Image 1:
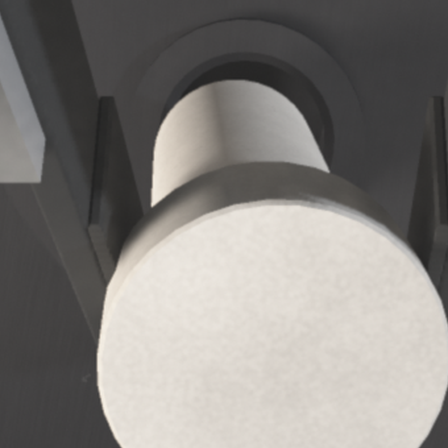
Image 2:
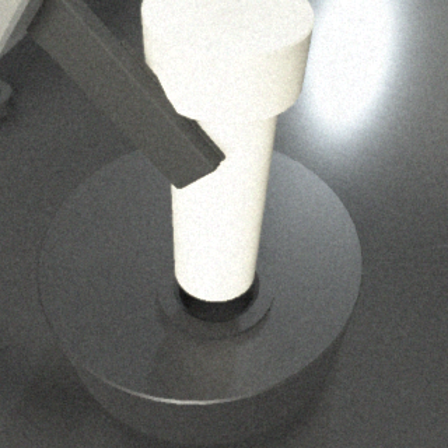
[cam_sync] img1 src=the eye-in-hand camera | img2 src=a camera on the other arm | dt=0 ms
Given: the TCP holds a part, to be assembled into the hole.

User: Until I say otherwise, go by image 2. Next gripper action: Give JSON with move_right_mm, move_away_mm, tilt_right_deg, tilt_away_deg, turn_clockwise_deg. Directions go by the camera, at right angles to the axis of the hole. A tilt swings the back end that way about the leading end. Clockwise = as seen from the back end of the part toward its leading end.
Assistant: {"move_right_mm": 0.2, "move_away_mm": 1.7, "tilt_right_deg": -4, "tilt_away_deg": -5, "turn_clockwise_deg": 0}
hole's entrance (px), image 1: [246, 141]
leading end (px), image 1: [235, 160]
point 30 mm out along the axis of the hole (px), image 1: [238, 179]
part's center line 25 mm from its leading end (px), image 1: [242, 198]
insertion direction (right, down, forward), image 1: [0.00, -0.37, 0.93]
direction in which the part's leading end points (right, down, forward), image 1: [-0.11, -0.38, 0.92]
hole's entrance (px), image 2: [216, 284]
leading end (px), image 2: [215, 269]
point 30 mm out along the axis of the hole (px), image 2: [213, 237]
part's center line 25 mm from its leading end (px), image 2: [217, 221]
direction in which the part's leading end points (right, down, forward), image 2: [-0.05, 0.55, 0.83]
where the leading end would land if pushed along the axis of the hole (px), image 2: [216, 288]
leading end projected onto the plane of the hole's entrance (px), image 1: [238, 144]
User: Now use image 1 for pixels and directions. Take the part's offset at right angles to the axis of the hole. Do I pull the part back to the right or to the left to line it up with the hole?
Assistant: right
